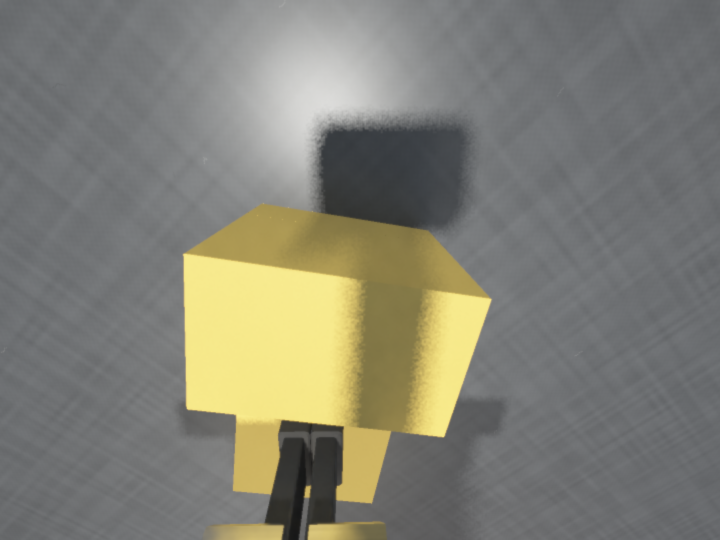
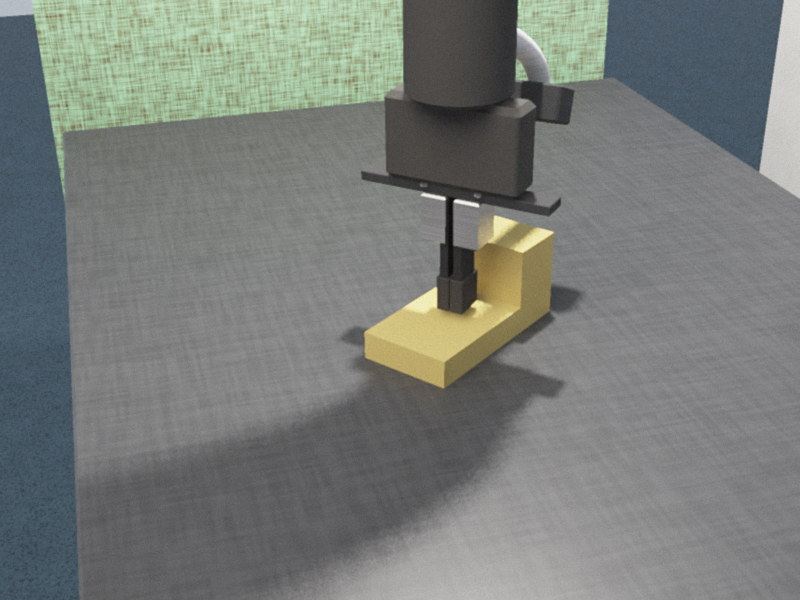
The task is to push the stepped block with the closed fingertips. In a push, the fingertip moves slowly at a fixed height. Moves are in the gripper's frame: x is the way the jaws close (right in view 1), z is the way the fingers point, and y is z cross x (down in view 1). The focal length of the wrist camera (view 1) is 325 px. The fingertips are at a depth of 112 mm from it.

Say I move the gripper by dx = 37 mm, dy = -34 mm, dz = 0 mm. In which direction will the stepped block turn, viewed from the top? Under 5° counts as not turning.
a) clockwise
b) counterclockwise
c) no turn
b

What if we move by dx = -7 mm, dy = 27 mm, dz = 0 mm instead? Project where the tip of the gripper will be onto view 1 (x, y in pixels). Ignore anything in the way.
[300, 463]

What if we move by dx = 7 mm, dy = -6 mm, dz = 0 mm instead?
[339, 392]
